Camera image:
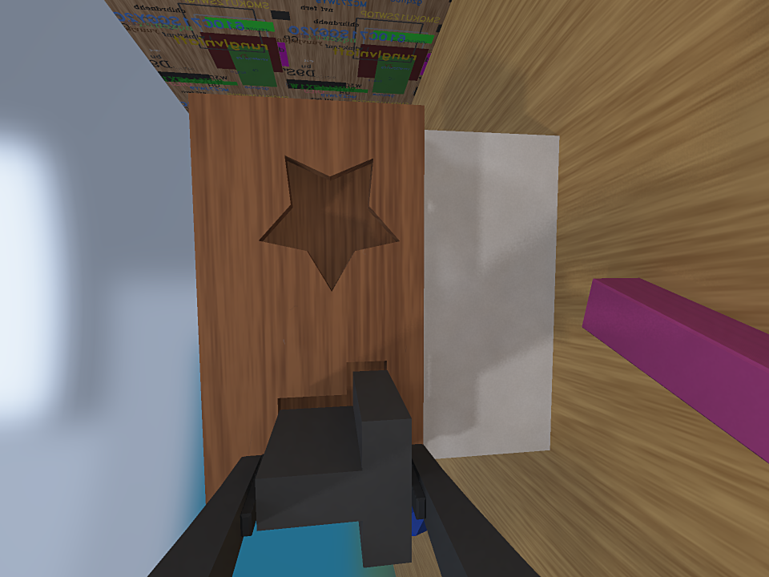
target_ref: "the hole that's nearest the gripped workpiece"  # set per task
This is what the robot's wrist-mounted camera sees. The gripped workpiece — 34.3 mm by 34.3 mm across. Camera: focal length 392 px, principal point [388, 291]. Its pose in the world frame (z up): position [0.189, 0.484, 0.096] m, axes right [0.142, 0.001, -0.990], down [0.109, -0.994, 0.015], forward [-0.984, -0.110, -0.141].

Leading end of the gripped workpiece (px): [334, 424]
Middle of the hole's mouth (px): [333, 415]
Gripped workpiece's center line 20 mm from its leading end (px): [335, 454]
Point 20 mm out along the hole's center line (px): [333, 442]
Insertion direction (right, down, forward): [-0.14, -0.08, 0.99]
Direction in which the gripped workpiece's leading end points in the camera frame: [-0.14, -0.08, 0.99]
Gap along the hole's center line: 8 mm
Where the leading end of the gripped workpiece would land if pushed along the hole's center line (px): [334, 414]
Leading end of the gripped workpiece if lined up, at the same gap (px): [333, 426]
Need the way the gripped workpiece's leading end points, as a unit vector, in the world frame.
[-1.00, -0.03, 0.00]
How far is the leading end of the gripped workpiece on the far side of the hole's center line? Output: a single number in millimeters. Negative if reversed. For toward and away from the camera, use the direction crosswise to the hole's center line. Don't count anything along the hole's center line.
0
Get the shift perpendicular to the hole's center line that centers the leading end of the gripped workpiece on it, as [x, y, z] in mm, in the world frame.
[0.0, -0.5, 0.4]
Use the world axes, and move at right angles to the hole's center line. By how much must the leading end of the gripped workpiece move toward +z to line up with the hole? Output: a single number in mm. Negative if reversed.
0
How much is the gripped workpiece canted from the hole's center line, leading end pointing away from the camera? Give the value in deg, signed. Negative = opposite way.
0
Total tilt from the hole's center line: 0°
